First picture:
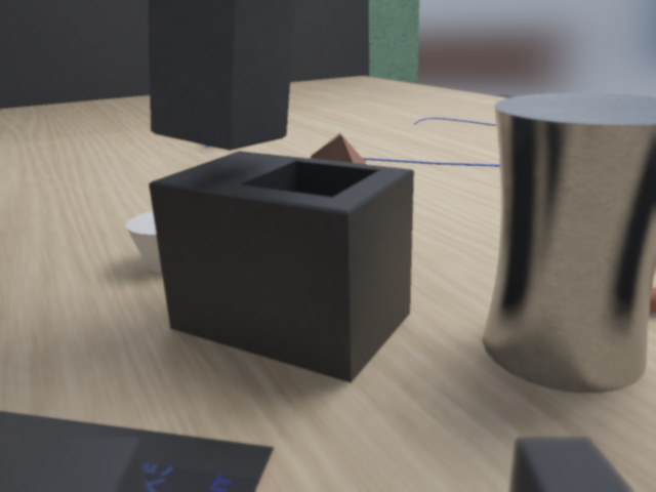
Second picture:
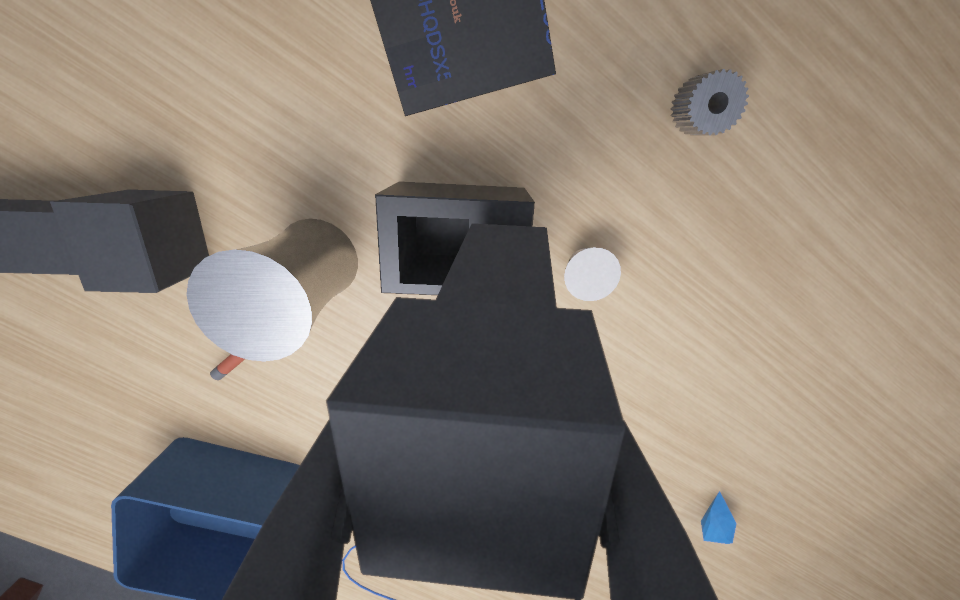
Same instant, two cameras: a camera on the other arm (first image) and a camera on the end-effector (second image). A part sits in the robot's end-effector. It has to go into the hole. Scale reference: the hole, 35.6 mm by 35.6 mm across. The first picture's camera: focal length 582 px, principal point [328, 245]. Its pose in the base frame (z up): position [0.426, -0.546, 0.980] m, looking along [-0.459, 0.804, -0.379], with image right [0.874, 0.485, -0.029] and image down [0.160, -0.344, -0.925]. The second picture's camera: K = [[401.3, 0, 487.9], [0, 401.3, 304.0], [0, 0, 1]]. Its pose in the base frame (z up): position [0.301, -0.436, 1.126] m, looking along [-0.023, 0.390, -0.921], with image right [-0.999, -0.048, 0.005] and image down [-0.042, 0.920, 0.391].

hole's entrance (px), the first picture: [312, 177]
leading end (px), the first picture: [220, 136]
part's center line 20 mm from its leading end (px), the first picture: [222, 80]
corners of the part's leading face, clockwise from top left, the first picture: [155, 134], [213, 125], [282, 138], [229, 150]
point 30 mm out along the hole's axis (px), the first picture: [308, 87]
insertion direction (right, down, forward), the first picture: [0.03, 0.93, 0.38]
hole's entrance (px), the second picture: [433, 252]
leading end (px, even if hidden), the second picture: [507, 259]
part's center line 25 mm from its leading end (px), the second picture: [504, 280]
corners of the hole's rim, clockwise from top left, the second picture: [396, 215], [469, 219], [467, 286], [399, 283]
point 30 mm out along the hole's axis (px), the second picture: [425, 270]
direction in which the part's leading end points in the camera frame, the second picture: [0.09, -0.45, 0.89]
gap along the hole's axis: 11.4 mm
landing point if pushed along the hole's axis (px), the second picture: [506, 253]
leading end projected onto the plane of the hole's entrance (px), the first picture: [224, 167]
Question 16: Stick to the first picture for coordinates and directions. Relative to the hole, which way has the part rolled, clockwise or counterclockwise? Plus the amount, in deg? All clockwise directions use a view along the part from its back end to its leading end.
counterclockwise, 1°
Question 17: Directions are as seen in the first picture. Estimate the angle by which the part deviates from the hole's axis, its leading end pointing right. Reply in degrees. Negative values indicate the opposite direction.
-7
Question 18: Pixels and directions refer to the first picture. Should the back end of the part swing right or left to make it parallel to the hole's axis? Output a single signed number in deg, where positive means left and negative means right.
7
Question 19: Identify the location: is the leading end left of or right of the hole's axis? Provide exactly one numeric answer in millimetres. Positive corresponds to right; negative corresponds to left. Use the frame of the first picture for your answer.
-31.1
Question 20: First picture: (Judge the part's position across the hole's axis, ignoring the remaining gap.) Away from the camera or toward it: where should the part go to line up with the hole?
Toward it
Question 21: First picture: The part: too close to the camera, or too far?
Too far
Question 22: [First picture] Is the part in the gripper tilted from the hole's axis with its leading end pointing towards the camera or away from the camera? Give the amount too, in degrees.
0°
